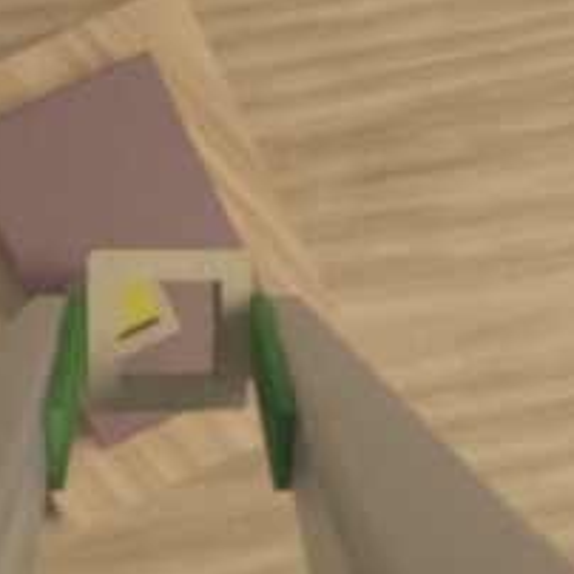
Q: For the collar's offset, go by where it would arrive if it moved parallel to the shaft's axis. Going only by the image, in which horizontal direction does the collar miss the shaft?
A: Rightward
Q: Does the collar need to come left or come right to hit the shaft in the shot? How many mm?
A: Left, 5.5 mm
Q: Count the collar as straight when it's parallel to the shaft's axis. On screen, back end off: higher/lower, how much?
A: Lower, 10°
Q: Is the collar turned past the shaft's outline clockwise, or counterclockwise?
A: clockwise
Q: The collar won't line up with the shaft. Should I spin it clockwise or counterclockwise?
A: Spin it 25° counterclockwise.
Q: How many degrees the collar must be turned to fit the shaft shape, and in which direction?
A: 25° counterclockwise
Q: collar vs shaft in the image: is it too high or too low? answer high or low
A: low
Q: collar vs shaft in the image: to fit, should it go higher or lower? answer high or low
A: high
